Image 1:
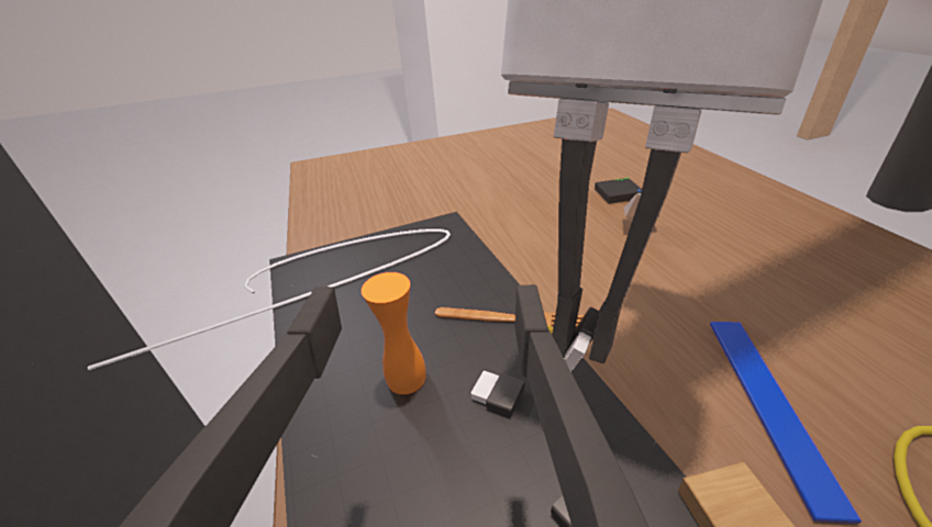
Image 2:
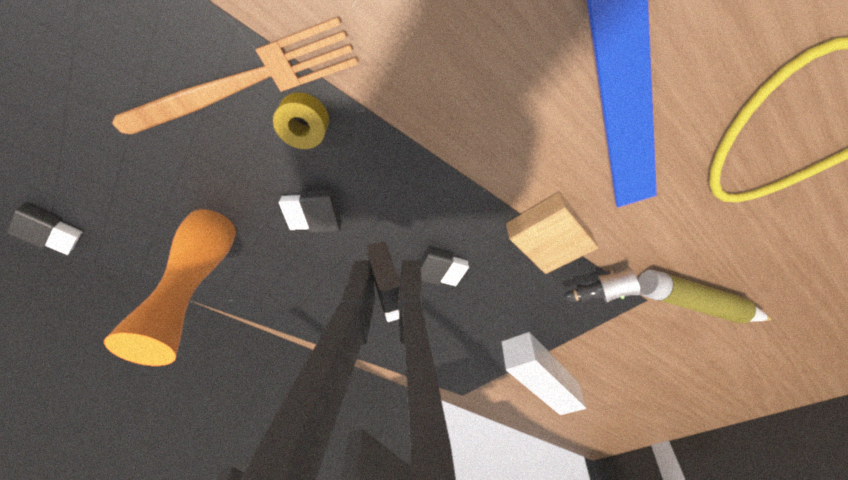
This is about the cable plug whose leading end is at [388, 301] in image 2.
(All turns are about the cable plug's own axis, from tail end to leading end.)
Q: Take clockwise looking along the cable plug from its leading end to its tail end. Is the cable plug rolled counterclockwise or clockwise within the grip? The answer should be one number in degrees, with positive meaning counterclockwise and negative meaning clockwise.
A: -18
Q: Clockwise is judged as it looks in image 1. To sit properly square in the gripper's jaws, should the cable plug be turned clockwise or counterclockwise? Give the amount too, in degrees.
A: counterclockwise, 18°
